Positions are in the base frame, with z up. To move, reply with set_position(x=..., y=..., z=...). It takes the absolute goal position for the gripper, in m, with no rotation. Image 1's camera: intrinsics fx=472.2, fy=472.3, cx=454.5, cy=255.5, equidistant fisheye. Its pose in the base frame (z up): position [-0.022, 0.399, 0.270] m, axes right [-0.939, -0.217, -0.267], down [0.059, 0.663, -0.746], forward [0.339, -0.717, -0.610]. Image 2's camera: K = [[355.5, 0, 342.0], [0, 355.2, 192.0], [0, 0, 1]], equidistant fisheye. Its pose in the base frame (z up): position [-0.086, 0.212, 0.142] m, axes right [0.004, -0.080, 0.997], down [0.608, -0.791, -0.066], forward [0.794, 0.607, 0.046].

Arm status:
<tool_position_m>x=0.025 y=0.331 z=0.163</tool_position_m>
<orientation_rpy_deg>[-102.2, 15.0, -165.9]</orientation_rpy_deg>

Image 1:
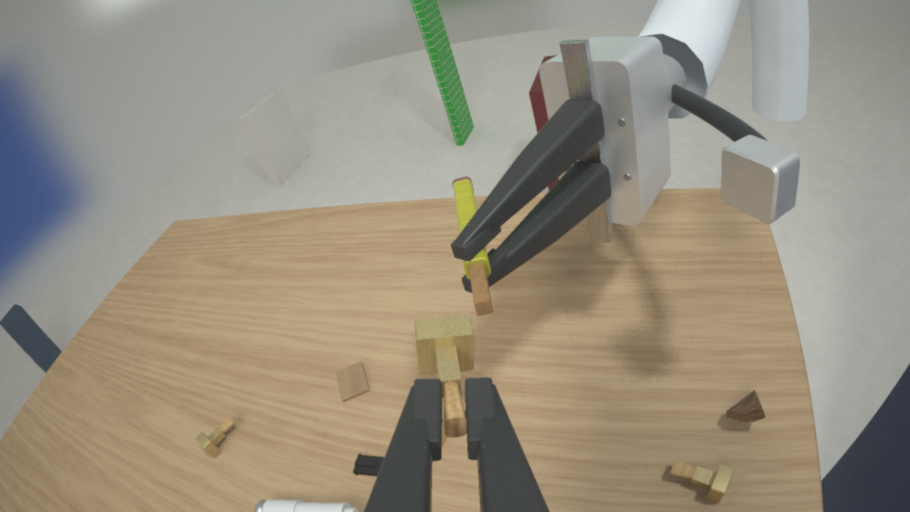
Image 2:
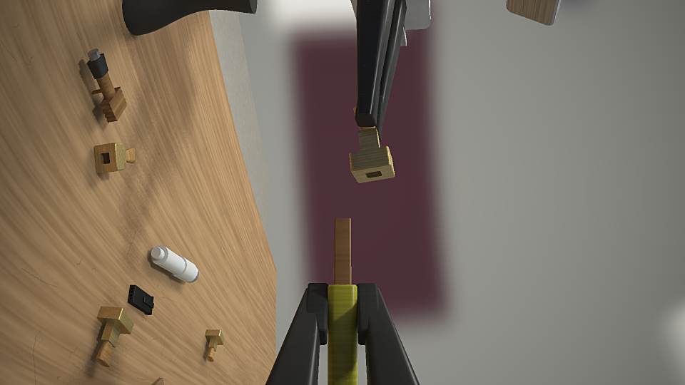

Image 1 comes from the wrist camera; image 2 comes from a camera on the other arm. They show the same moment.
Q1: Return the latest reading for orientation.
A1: [-102.2, 15.0, -165.9]

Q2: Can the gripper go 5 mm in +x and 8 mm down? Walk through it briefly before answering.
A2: Now at x=0.025 y=0.331 z=0.163
Move by x=0.005 y=0.000 z=-0.008
x: 0.025 + 0.005 = 0.030
y: 0.331 + 0.000 = 0.331
z: 0.163 - 0.008 = 0.155
Answer: set_position(x=0.030, y=0.331, z=0.155)
